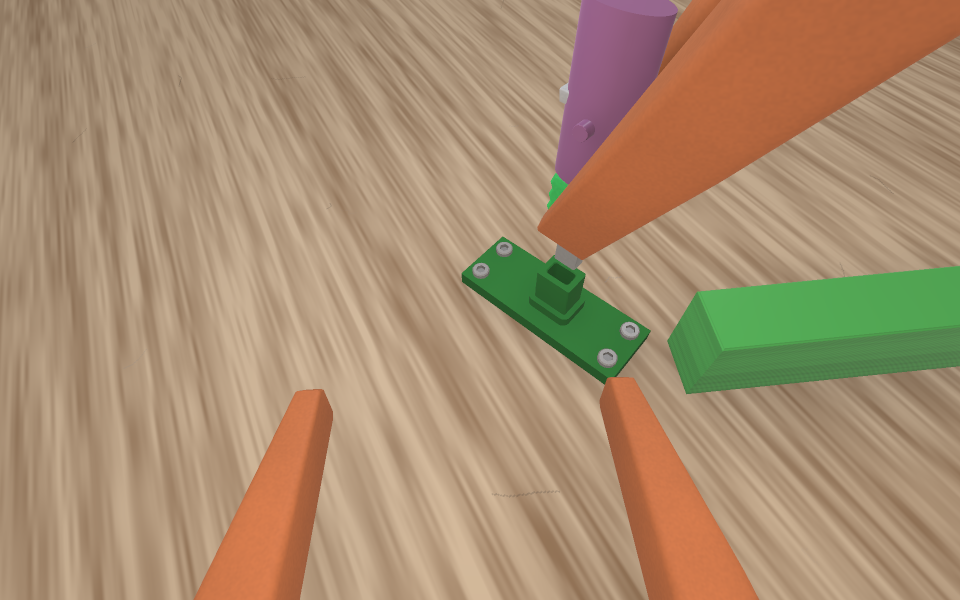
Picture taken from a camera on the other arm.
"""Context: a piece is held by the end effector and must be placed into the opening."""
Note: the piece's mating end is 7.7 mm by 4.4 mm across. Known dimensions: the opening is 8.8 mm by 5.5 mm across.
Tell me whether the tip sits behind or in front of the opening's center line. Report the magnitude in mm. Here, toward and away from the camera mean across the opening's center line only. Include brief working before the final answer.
Tip at (568, 260), opening at (561, 273)
Gap along the axis ≈ 13.1 mm
Pushed straight in, it lands at (563, 285)
Its miss has a component of 11.6 px toward the viewer
Scale that way ≈ 2.39 px/mm
Offset = 11.6 / 2.39 = 4.9 mm
=> 4.9 mm in front
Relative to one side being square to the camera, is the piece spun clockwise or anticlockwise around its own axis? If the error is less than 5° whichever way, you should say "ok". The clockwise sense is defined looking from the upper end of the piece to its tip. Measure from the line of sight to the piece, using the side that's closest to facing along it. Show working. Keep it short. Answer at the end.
Across its tip, its midline runs from (558, 254) to (578, 267)
Square to the camera, that would run from (555, 257) to (580, 263)
So it's rolled about 27° clockwise
=> clockwise
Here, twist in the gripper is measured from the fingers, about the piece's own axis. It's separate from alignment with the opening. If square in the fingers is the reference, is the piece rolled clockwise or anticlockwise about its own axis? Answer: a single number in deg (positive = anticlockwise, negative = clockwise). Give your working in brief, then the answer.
Across its tip, its midline runs from (558, 254) to (578, 267)
Square in the fingers, that would run from (556, 256) to (580, 264)
So it's rolled about 18° clockwise
=> -18
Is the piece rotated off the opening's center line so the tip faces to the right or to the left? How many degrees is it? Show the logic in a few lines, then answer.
Tip at (568, 260)
50 mm back along its center line: (602, 110)
If it were straight, that would be at (594, 118)
The difference has a component of 7.1 px to the right
At about 4.6 px/mm, that's 7.1 / 4.6 = 1.5 mm
Its upper end leans asin(1.5 / 50) = 2° that way, so its tip points to the left
=> 2° left
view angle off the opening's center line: 38°
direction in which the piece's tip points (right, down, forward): [0.00, 0.60, 0.80]
